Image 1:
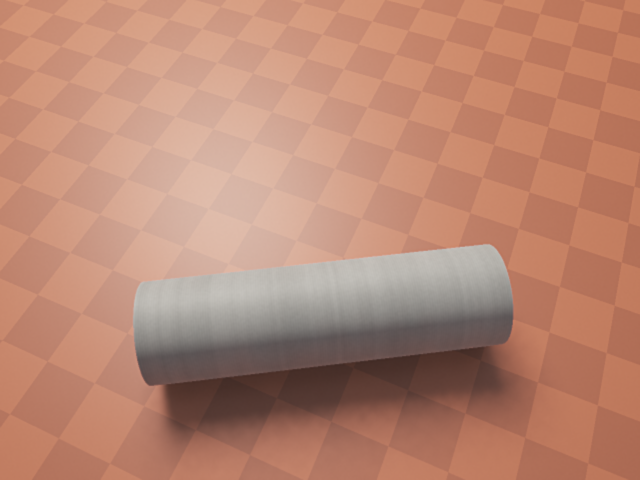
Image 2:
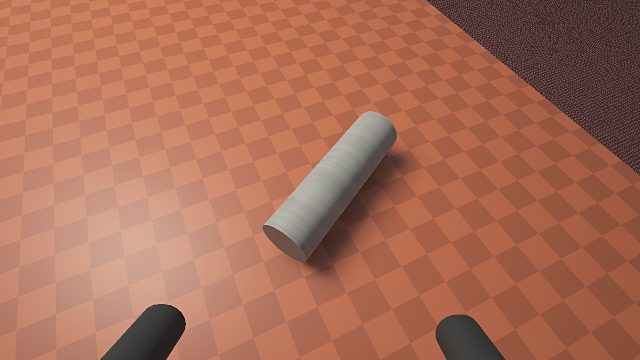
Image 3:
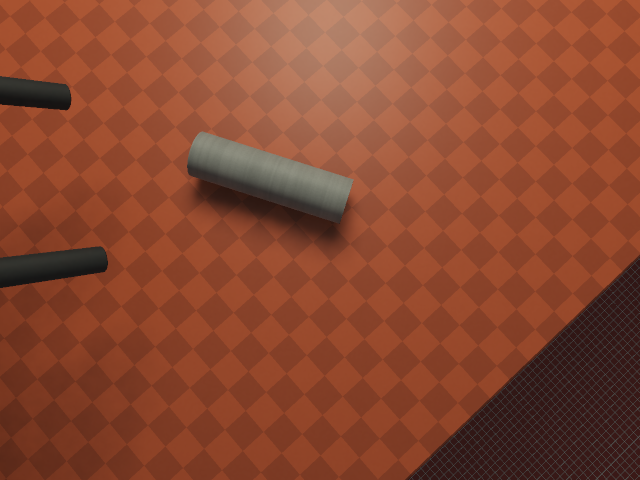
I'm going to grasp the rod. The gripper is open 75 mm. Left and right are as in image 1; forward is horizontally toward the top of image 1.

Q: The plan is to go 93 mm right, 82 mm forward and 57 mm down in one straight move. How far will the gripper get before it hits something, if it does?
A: About 115 mm
